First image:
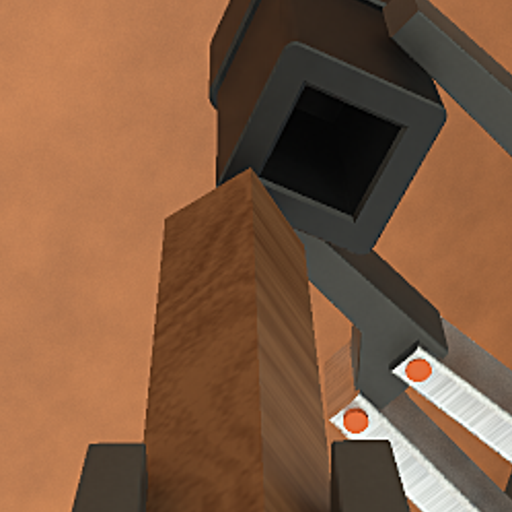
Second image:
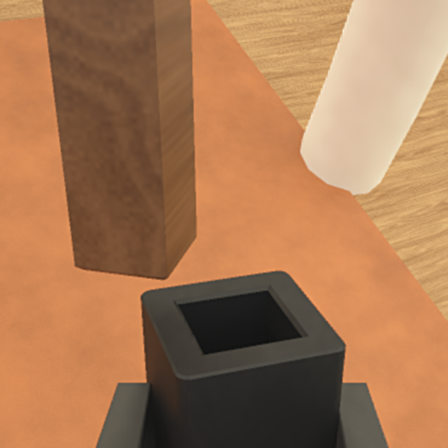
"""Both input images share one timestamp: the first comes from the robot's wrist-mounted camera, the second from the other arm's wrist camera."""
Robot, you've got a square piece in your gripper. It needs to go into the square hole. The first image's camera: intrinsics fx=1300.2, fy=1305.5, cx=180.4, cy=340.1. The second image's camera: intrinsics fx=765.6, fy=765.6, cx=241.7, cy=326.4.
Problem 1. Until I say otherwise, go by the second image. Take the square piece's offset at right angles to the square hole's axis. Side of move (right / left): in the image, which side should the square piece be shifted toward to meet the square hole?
Right
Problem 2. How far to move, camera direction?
5.8 mm toward the camera.
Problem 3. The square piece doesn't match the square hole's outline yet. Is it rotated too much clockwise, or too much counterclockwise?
It's rotated too much clockwise.
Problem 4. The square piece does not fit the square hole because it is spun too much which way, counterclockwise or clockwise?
clockwise
